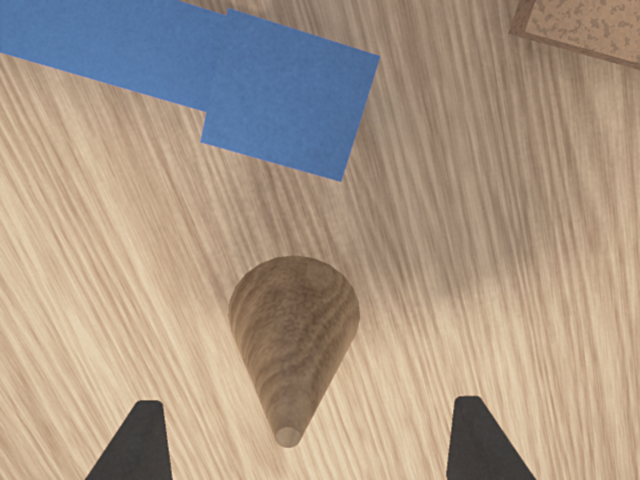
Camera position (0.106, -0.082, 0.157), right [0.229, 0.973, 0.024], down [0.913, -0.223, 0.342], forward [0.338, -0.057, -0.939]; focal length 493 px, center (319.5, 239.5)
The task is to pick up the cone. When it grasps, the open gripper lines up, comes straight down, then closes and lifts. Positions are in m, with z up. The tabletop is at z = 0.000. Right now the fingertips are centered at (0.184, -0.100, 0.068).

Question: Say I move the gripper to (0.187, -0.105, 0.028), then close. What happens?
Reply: It's held firmly, and lifts cleanly.

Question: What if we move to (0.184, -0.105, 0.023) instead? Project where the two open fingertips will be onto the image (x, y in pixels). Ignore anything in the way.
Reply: (192, 339) and (395, 337)

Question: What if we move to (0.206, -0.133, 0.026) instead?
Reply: (128, 420) and (323, 417)
